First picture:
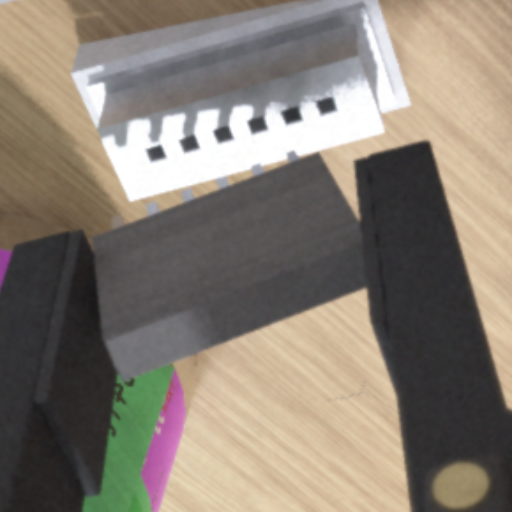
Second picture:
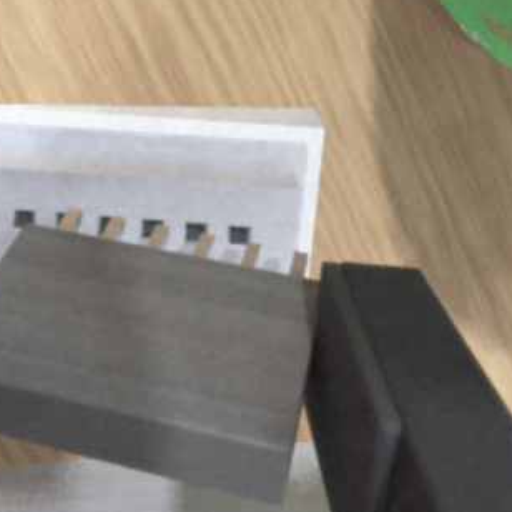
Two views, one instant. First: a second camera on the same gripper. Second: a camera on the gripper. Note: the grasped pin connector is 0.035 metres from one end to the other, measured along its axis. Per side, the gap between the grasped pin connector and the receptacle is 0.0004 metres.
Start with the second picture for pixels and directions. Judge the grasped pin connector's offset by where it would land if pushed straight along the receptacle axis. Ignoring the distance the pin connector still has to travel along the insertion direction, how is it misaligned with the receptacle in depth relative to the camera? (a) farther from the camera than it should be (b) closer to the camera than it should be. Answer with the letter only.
b
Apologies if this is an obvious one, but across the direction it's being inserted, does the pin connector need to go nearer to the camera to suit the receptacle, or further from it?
further
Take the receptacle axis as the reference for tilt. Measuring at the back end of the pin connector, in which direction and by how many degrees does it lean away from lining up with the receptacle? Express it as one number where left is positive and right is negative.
+14°
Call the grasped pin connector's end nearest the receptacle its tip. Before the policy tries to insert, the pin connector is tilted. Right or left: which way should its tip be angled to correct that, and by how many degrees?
Left, 14 degrees
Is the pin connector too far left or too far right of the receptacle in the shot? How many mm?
Right, 6.2 mm
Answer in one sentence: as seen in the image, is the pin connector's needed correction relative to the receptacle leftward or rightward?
Its needed correction is leftward.
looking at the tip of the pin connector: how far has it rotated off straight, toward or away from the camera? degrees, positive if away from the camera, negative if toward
-7°
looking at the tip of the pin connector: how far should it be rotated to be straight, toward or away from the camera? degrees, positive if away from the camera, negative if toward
+7°
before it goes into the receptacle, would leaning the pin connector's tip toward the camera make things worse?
yes
